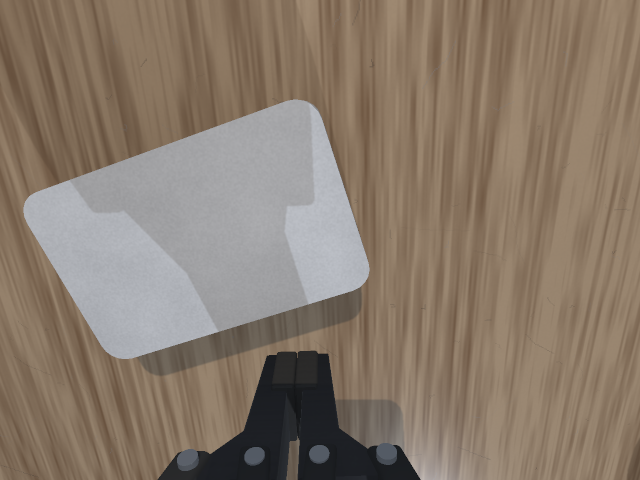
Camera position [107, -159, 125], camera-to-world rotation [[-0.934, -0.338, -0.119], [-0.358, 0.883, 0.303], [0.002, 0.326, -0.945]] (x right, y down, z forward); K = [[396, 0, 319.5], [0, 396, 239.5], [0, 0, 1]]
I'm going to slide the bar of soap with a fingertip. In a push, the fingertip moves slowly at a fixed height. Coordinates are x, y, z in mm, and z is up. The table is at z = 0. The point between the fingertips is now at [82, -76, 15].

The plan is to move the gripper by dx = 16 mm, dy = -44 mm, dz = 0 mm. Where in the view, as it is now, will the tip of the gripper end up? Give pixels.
[297, 242]

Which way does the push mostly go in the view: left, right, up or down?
up

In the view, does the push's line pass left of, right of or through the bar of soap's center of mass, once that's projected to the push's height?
Right of it

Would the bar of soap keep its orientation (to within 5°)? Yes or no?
No
